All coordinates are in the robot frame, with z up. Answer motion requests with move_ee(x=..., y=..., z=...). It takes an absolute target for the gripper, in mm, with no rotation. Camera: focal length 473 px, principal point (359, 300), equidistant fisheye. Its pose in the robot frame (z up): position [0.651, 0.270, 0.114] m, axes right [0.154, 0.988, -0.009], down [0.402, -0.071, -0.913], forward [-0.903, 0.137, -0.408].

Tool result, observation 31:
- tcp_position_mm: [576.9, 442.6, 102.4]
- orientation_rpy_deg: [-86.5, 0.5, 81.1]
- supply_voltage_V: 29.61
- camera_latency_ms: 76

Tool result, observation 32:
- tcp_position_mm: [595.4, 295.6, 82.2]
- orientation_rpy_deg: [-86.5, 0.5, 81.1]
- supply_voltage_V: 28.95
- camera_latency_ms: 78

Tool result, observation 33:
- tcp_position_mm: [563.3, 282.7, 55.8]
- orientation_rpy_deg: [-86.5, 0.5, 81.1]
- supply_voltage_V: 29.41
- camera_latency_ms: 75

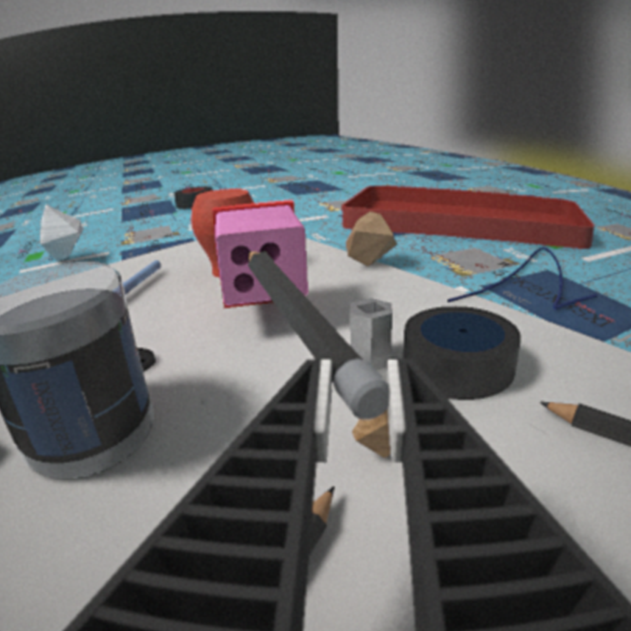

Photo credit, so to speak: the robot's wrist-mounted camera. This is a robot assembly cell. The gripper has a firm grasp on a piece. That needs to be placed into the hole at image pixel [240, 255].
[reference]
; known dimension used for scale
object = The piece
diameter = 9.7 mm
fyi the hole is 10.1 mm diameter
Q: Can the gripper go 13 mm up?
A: move_ee(x=563.3, y=282.7, z=68.8)

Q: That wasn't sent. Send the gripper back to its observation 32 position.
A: move_ee(x=595.4, y=295.6, z=82.2)

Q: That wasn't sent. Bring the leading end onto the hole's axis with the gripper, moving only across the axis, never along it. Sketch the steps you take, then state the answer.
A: Now at [563.3, 282.7, 55.8]
Move by [0.5, -3.8, -9.8]
x: 563.3 + 0.5 = 563.8
y: 282.7 - 3.8 = 278.9
z: 55.8 - 9.8 = 46.0
Final answer: move_ee(x=563.8, y=278.9, z=46.0)
